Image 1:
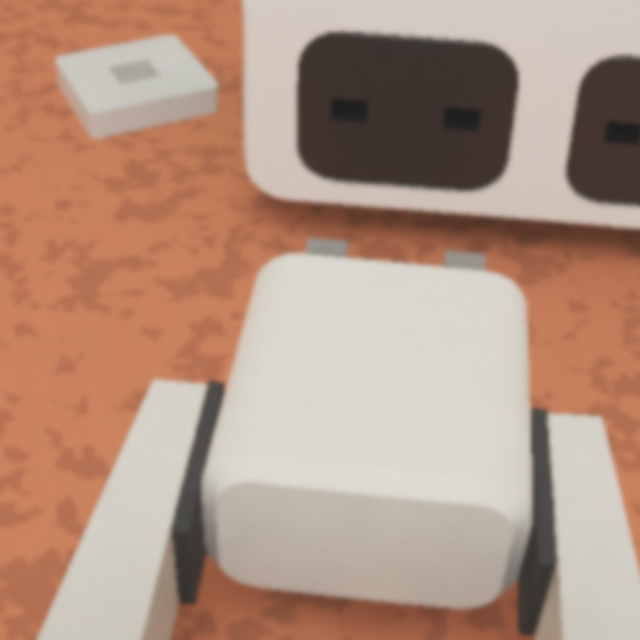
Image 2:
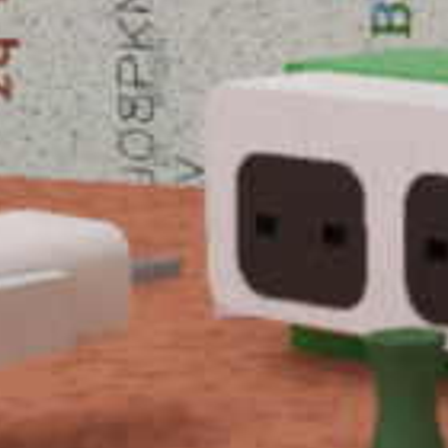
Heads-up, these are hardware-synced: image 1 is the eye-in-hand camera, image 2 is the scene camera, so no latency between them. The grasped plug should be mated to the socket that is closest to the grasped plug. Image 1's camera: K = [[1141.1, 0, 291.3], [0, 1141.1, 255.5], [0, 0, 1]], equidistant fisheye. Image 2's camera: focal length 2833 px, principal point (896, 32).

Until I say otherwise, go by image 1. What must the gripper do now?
It's lined up and straight, so push it straight in.
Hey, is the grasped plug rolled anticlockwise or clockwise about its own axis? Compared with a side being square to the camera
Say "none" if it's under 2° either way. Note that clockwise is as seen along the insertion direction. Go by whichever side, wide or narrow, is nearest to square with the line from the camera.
none
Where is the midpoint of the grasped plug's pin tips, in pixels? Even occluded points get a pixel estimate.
(396, 254)
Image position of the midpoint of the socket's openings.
(405, 114)
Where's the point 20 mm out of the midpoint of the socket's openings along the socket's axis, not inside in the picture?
(401, 168)
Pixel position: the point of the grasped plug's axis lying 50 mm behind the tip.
(369, 484)
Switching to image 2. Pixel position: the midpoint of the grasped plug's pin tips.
(140, 260)
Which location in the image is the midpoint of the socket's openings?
(300, 230)
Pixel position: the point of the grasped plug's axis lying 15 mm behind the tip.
(83, 270)
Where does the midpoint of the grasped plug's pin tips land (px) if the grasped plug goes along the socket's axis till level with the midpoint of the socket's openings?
(300, 230)
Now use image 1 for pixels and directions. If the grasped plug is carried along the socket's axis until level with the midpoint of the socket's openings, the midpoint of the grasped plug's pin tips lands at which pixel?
(405, 115)
